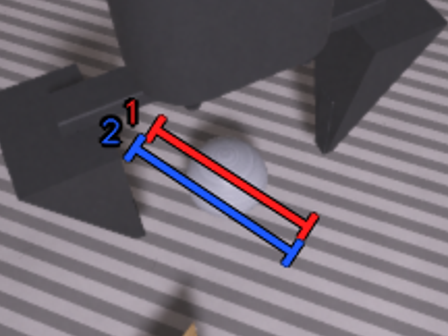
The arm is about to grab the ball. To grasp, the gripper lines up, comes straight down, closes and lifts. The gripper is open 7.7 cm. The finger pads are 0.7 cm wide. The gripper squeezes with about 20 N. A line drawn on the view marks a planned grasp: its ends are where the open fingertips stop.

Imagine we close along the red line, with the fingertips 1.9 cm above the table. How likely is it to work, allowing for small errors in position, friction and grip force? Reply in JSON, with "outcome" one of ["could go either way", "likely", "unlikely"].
{"outcome": "likely"}
